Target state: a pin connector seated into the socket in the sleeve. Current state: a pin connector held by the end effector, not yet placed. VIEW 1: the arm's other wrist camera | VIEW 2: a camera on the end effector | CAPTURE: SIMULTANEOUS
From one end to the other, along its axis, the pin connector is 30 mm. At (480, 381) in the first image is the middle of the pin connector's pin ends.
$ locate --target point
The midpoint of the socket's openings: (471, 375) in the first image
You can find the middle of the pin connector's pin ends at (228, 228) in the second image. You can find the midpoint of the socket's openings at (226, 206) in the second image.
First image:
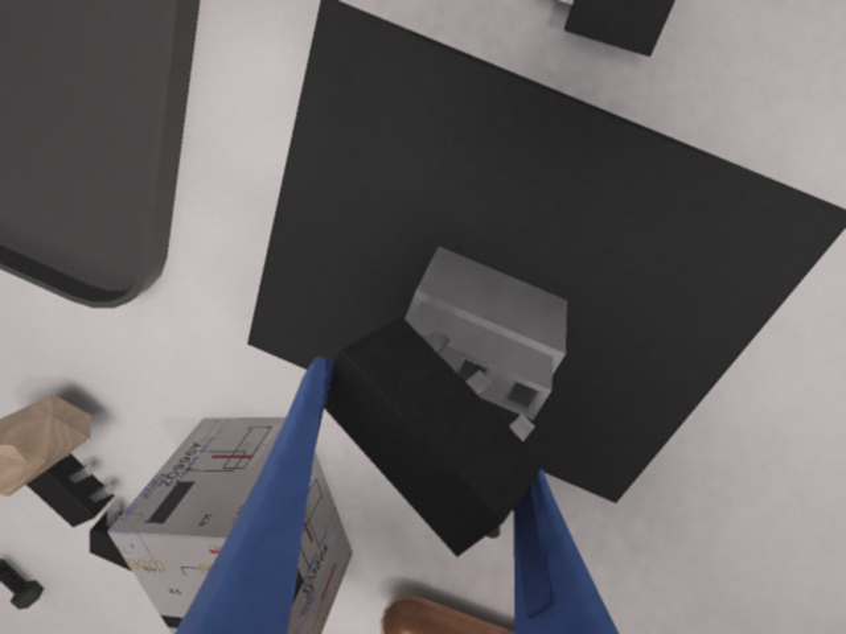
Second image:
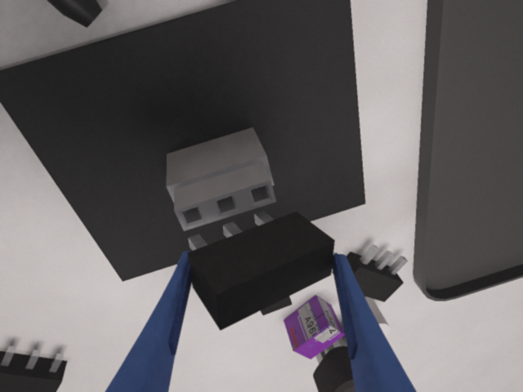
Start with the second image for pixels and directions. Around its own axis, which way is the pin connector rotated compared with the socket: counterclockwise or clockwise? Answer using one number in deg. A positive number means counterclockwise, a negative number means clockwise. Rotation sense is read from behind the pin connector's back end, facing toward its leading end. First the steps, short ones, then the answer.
Across its leading end, its midline runs from (188, 242) to (263, 215)
Matched to the socket, that would run from (191, 249) to (262, 207)
So it's rolled about 13° clockwise
Answer: -13
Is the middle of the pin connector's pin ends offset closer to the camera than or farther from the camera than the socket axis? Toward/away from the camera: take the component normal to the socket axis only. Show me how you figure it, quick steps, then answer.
The second image: leading end at (228, 228), socket at (226, 206)
The first image: leading end at (480, 381), socket at (471, 375)
Let g be the gap along the axis, d the offset away from the second image's camera, and s the offset to the right in the second image
s ≈ -1.0 mm
In the second image it looks 7.2 mm out along the axis: 0.58 g + 0.81 d + 0.01 s = 7.2
In the first image it looks 0.7 mm out along the axis: 0.6 g - 0.77 d - 0.22 s = 0.7
Solving: g = 6.4 mm, d = 4.3 mm
Answer: farther
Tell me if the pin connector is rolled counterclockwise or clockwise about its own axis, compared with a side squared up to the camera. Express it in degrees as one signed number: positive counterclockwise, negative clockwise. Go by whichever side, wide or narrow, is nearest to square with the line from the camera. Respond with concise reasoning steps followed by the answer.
Across its leading end, its midline runs from (188, 242) to (263, 215)
Square to the camera, that would run from (197, 257) to (258, 199)
So it's rolled about 31° clockwise
Answer: -31
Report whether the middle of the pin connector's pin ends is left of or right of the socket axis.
left
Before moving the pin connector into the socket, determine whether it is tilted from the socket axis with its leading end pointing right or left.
left
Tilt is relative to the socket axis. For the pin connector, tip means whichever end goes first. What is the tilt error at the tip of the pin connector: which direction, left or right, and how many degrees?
Left, 20°
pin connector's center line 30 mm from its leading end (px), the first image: (399, 453)
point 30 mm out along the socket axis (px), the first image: (445, 474)
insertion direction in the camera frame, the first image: [0.23, -0.49, 0.84]
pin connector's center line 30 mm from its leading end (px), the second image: (280, 283)
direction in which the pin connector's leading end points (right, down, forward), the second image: [-0.52, -0.42, 0.74]
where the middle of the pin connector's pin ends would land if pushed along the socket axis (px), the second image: (225, 216)
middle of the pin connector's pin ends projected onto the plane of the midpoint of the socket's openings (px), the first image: (484, 364)
